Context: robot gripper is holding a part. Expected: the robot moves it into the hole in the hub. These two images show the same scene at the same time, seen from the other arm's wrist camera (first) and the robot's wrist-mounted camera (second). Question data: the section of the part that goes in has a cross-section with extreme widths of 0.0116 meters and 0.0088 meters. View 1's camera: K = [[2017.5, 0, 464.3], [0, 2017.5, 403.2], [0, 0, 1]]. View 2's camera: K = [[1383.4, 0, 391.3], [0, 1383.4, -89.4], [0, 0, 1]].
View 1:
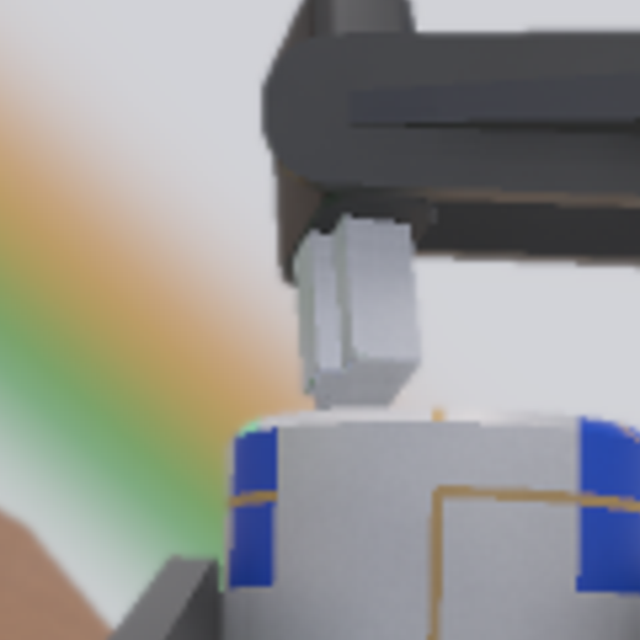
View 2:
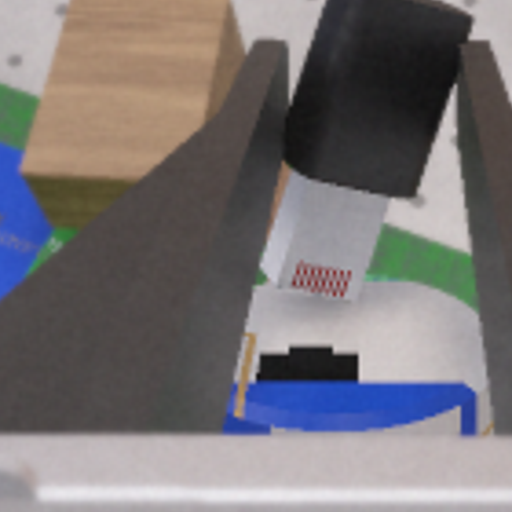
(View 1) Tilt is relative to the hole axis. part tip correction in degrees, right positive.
-6
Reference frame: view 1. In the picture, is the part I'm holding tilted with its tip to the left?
No
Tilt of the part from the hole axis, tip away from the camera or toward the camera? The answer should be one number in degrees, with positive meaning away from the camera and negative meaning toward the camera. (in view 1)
-19
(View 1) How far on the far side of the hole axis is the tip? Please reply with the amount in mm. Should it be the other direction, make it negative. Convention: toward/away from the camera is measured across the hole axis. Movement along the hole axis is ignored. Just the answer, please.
-1
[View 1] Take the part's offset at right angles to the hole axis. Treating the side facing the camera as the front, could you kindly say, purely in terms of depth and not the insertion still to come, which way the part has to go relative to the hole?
Toward the back
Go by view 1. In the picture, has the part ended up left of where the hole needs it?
Yes
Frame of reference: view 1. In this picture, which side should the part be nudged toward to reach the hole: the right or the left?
It should be nudged toward the right.
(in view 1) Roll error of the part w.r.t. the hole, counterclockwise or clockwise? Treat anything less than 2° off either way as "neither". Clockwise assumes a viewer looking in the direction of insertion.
Counterclockwise
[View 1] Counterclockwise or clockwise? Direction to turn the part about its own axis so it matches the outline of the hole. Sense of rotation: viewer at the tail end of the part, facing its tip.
Clockwise
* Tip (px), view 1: (367, 389)
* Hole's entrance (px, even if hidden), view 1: (532, 431)
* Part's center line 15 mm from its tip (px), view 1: (356, 250)
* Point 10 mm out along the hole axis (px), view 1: (534, 324)
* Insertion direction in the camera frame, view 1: [-0.02, 0.99, -0.14]
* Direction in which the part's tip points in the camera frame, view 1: [0.09, 0.89, -0.45]
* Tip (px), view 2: (307, 285)
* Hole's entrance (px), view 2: (308, 367)
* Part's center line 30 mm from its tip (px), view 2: (381, 66)
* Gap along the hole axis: 3 mm
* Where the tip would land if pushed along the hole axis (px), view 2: (307, 310)
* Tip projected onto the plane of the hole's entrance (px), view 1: (366, 427)
